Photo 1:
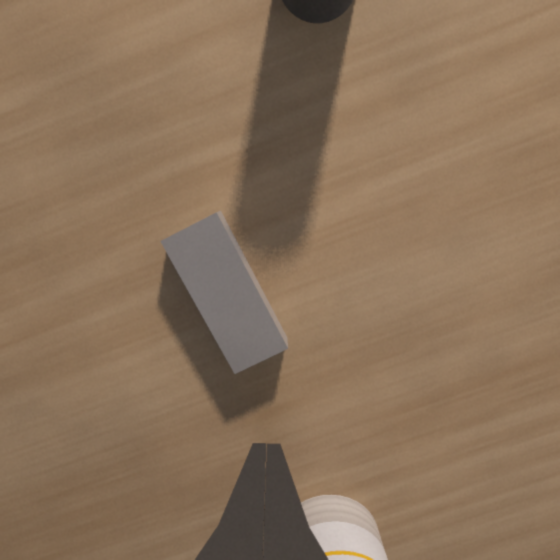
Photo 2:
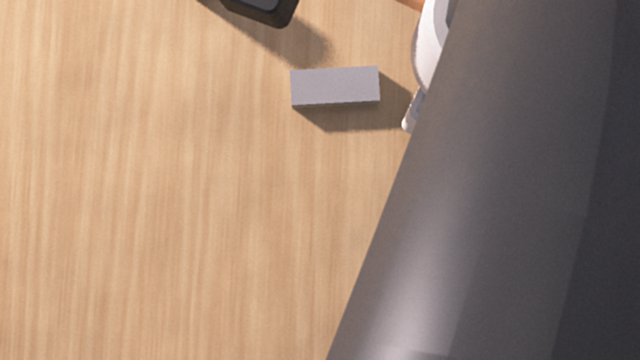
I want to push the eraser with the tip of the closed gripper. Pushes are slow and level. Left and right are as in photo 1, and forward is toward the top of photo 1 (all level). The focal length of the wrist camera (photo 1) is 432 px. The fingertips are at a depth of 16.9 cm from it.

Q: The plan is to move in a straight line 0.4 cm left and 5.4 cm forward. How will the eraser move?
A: It slides, and turns counterclockwise by about 5° (seen from above).

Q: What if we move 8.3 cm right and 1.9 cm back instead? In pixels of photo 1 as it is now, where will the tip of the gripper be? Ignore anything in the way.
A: (474, 494)

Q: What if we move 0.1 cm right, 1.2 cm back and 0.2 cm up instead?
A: (268, 482)
